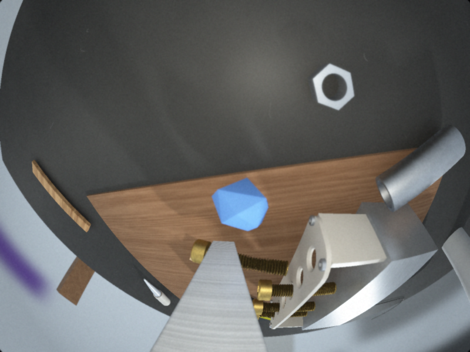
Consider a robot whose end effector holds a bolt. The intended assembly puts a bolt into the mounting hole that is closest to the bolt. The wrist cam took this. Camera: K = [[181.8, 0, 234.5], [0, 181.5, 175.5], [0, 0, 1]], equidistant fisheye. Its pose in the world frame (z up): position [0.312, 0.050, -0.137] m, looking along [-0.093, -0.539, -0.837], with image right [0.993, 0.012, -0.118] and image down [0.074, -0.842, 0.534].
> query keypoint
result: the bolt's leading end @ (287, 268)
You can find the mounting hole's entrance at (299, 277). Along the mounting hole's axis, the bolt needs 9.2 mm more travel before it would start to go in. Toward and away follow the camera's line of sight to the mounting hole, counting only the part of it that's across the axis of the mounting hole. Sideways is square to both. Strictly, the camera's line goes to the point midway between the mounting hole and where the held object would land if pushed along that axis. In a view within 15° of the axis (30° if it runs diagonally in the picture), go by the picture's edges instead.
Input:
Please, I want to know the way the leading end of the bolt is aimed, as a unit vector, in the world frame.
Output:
[0.99, 0.00, 0.12]
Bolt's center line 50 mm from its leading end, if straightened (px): (203, 261)

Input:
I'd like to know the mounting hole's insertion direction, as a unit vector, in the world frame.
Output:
[1.00, 0.00, 0.00]

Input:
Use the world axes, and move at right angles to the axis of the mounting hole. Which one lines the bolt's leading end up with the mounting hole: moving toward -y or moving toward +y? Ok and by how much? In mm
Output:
-y, 5.5 mm

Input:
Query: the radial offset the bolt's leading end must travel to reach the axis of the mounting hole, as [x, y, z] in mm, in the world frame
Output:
[0.0, -5.5, 3.4]

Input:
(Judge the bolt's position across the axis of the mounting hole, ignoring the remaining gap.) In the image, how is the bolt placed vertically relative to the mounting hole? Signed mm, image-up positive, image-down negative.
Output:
+5.6 mm

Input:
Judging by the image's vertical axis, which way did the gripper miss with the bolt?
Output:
Up
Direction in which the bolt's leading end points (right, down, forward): [0.97, 0.14, -0.20]
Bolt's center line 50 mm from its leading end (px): (206, 253)
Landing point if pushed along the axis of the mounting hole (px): (301, 268)

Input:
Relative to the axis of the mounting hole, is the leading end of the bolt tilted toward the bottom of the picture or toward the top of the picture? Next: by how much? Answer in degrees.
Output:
Down, 6.3 degrees

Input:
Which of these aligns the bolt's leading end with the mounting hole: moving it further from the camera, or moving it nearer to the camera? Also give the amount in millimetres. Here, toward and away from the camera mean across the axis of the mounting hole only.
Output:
Further, 3.3 mm
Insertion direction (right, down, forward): [0.99, 0.07, -0.09]
